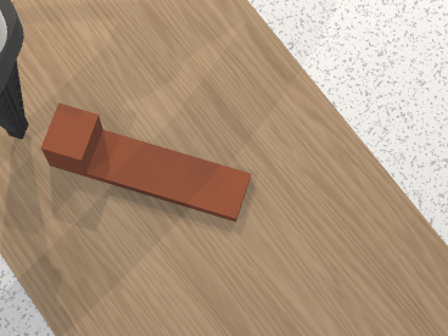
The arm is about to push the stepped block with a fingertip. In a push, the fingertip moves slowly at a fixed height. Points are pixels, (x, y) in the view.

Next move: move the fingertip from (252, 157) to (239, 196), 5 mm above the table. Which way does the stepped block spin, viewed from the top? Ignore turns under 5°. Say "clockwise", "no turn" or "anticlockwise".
clockwise
